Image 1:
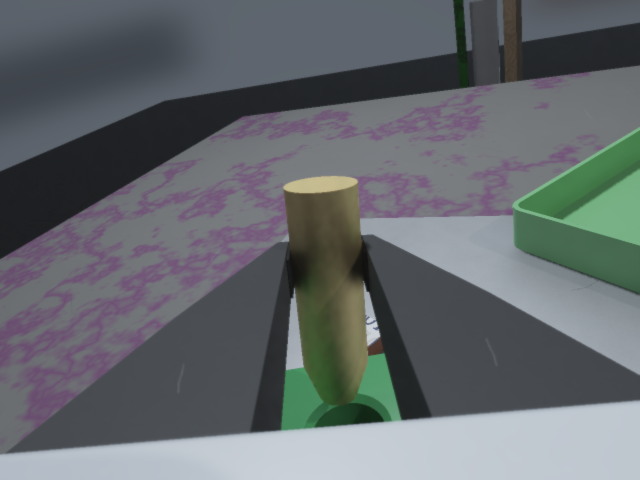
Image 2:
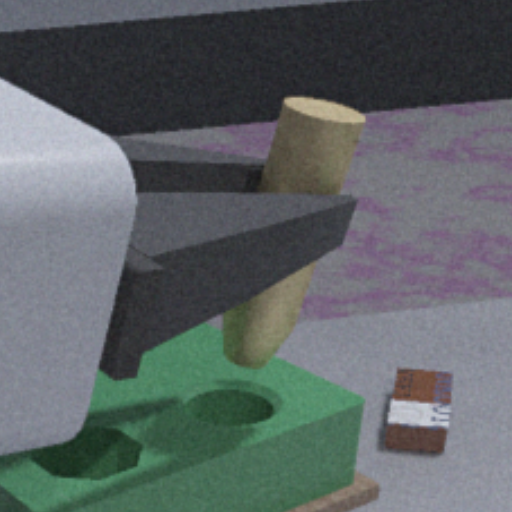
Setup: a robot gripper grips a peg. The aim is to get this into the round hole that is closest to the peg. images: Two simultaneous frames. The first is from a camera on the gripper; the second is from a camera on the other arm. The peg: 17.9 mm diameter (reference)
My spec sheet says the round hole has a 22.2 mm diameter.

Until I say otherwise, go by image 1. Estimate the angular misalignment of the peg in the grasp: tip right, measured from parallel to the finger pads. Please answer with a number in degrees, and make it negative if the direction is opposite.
0
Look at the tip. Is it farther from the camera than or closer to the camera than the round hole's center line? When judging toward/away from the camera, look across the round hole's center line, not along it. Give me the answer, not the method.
farther
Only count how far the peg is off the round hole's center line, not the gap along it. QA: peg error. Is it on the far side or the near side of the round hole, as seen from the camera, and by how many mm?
Far side, 4.3 mm
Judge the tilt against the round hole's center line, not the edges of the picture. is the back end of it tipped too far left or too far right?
right
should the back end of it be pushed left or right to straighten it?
left
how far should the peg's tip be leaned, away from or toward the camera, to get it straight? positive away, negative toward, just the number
+8°
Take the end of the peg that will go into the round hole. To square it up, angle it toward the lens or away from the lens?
Away from the lens
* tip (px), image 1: (338, 392)
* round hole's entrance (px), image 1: (347, 429)
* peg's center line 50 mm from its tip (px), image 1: (323, 224)
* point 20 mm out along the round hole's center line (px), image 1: (332, 380)
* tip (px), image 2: (245, 358)
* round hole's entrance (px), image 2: (229, 401)
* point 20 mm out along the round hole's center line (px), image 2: (234, 326)
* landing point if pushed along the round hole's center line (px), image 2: (242, 396)
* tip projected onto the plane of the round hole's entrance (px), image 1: (345, 417)
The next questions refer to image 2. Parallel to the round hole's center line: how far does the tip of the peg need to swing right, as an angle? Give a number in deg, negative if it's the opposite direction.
13
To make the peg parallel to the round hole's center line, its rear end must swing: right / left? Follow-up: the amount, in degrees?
left, 13°
